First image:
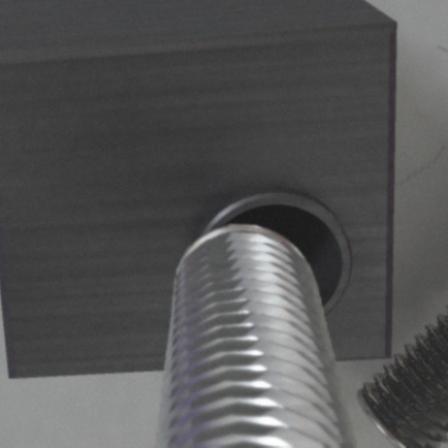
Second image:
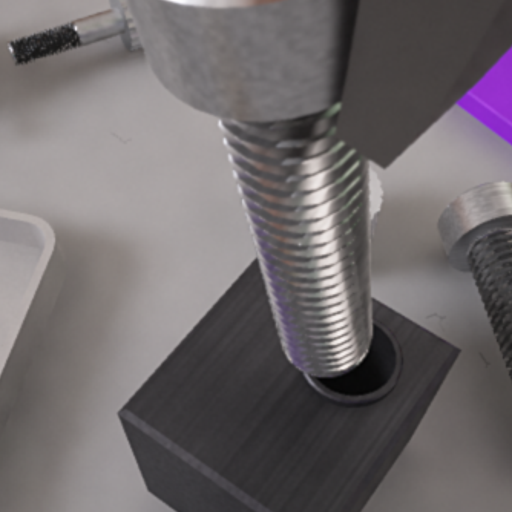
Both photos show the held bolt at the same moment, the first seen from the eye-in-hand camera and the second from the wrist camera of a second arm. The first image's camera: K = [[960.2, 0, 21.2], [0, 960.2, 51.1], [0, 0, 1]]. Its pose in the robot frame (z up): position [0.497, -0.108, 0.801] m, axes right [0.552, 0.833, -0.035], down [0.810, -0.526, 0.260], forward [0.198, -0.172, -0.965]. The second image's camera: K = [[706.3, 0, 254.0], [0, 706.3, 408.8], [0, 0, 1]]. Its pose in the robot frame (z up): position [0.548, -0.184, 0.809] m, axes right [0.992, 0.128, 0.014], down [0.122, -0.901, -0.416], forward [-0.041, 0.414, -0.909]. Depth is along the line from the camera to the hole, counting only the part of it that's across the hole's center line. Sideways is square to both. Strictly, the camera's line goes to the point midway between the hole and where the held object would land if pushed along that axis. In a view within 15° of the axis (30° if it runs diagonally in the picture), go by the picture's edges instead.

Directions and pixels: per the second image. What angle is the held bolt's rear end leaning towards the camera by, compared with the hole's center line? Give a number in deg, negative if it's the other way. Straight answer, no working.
6
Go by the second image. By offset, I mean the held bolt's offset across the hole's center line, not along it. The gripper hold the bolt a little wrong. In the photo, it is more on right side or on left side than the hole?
Left side
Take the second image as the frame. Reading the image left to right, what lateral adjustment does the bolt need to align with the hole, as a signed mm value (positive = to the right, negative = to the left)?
+5 mm
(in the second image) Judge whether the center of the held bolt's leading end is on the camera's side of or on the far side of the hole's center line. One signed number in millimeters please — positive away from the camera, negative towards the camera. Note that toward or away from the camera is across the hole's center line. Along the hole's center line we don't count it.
-4
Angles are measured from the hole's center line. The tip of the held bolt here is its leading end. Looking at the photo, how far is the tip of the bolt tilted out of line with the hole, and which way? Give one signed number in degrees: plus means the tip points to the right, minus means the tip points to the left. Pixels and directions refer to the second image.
9°
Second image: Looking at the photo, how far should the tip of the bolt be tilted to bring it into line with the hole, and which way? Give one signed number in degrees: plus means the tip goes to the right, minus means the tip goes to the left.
-9°
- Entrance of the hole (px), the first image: (272, 267)
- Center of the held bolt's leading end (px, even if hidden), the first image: (244, 287)
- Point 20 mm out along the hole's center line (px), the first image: (314, 358)
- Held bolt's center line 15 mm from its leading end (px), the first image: (248, 349)
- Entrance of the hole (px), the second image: (351, 355)
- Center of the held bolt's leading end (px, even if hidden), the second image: (326, 338)
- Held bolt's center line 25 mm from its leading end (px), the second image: (315, 260)
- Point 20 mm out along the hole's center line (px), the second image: (368, 296)
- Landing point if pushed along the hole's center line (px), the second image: (320, 366)
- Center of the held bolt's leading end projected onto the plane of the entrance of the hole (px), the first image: (228, 245)
